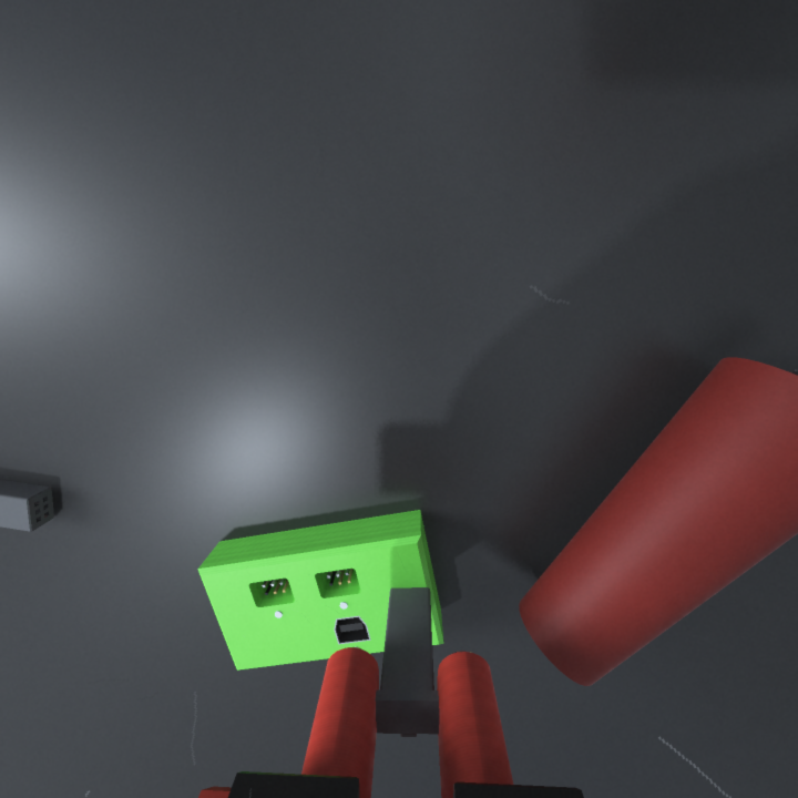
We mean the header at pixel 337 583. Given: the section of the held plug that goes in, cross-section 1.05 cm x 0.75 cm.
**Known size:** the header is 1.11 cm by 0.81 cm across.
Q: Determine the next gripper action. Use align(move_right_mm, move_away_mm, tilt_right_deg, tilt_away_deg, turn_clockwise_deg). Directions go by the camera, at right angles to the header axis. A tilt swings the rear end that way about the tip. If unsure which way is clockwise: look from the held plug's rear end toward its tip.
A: align(-19.5, -1.6, 1, 1, -8)

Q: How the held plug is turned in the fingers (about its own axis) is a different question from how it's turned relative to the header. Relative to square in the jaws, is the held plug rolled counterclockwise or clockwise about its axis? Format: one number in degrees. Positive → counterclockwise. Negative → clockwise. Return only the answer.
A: 3
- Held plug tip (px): [410, 599]
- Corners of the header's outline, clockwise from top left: [313, 573], [354, 567], [361, 593], [321, 598]
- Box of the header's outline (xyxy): [313, 567, 361, 598]
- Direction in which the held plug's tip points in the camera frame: [0.05, -0.24, 0.97]
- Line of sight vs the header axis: 42°
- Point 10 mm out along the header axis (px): [329, 613]
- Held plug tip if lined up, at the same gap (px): [337, 584]
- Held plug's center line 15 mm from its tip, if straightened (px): [410, 649]
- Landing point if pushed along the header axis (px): [410, 598]
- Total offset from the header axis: 20 mm
